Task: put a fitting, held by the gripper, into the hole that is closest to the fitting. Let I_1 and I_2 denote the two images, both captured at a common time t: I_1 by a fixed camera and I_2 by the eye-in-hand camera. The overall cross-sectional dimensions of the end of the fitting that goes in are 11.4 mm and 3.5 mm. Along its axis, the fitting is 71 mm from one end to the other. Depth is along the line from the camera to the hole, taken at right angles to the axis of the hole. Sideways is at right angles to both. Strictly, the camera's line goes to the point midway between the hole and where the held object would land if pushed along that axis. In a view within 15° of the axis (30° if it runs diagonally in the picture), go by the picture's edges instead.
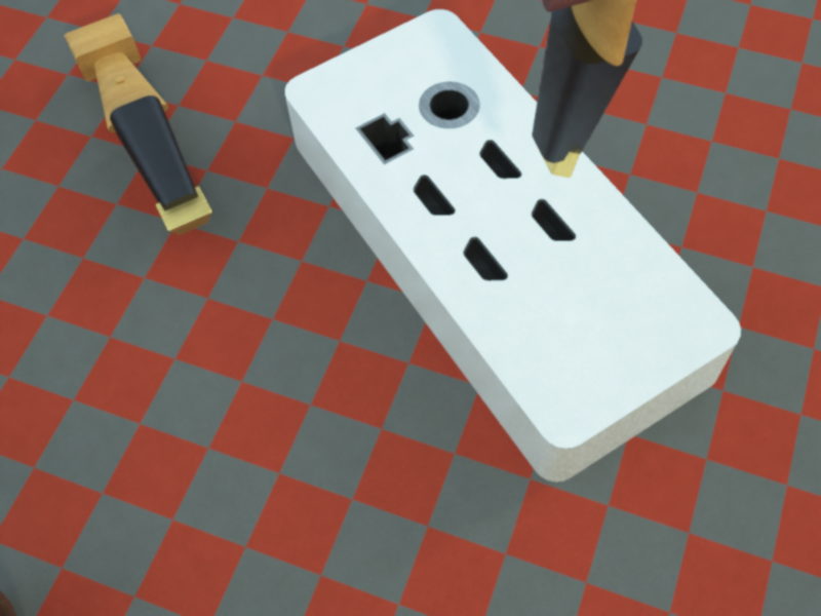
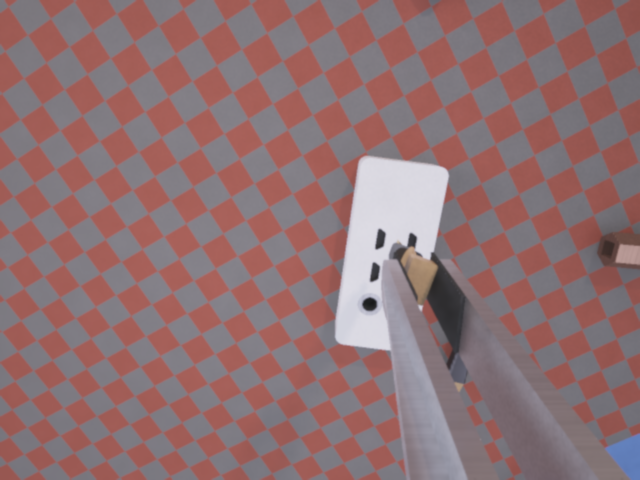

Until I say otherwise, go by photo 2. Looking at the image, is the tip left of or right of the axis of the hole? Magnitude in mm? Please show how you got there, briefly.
Tip at (396, 250), hole at (380, 239)
Gap along the axis ≈ 29.8 mm
Pushed straight in, it lands at (389, 236)
Its miss has a component of 9.3 px right
Scale that way ≈ 1.7 px/mm
Offset = 9.3 / 1.7 = 5.5 mm
So: right, 5.5 mm

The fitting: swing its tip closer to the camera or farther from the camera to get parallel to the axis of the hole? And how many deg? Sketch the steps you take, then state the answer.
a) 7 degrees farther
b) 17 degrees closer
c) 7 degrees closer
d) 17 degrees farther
If it were straight, the fitting would be seen about 18° from end-on
It's seen about 11° from end-on
Its tail end leans 18 - 11 = 7° closer to the camera, so its tip points farther from the camera
So: c

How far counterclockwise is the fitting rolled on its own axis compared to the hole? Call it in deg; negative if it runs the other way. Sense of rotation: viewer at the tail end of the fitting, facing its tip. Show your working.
Across its tip, its midline runs from (393, 259) to (400, 241)
Matched to the hole, that would run from (395, 260) to (398, 240)
So it's rolled about 11° clockwise
So: -11
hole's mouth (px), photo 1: (551, 222)
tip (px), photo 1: (551, 158)
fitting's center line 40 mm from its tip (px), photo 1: (599, 19)
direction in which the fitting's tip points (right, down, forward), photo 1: [-0.07, 0.44, 0.89]
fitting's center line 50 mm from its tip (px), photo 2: (410, 270)
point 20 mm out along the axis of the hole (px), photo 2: (384, 248)
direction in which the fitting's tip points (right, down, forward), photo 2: [0.07, -0.14, 0.99]
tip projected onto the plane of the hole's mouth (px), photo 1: (539, 239)
